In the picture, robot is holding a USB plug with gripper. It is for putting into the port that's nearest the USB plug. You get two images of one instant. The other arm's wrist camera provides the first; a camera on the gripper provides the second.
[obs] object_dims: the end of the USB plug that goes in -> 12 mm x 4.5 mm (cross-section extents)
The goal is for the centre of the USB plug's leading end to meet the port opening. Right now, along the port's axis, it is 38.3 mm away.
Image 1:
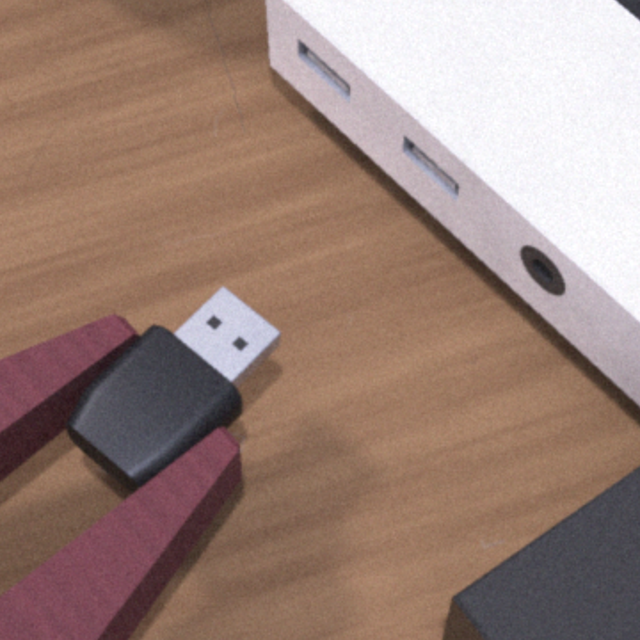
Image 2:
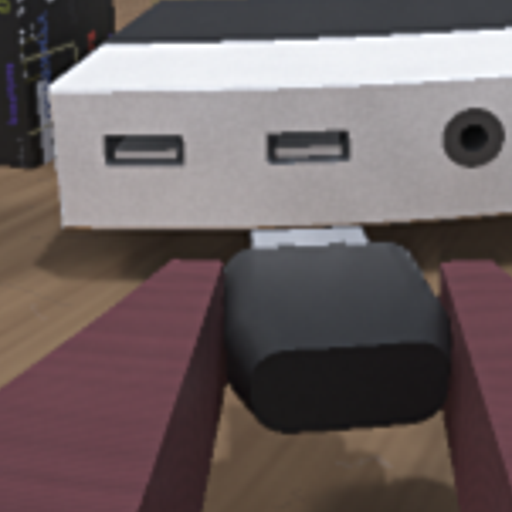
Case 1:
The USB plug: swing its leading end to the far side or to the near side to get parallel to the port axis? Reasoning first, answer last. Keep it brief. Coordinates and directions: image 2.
If it were straight, the USB plug would be seen about 23° from end-on
It's seen about 21° from end-on
Its tail end leans 23 - 21 = 2° to the near side, so its leading end points to the far side
Final answer: near side

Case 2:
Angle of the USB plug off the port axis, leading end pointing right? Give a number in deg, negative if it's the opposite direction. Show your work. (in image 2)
Leading end at (306, 247)
30 mm back along its center line: (346, 373)
If it were straight, that would be at (304, 388)
The difference has a component of 41.6 px right
At about 12.73 px/mm, that's 41.6 / 12.73 = 3.3 mm
Its tail end leans asin(3.3 / 30) = 6° that way, so its leading end points left
Final answer: -6

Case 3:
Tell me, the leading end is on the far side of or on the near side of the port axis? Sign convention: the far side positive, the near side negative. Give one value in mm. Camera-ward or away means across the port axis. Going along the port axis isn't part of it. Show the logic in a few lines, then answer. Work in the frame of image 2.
Image 2: leading end at (306, 247), port at (308, 147)
Image 1: leading end at (252, 315), port at (430, 168)
Let g be the gap along the axis, d the offset away from image 2's camera, and s the offset to the right in image 2
s ≈ 0.1 mm
In image 2 it looks 11.3 mm out along the axis: 0.29 g + 0.96 d = 11.3
In image 1 it looks 35.2 mm out along the axis: 0.92 g + 0.38 d - 0.13 s = 35.2
Solving: g = 38.2 mm, d = 0.2 mm
Final answer: +0.2
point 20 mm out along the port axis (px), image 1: (338, 243)
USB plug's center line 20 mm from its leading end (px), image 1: (162, 403)
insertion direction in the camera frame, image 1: [0.73, -0.63, 0.26]
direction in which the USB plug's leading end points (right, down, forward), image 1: [0.65, -0.69, 0.32]
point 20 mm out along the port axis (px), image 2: (307, 191)
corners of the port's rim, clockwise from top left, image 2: (265, 132), (349, 129), (351, 161), (267, 165)
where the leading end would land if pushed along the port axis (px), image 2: (309, 149)
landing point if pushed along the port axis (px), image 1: (430, 169)
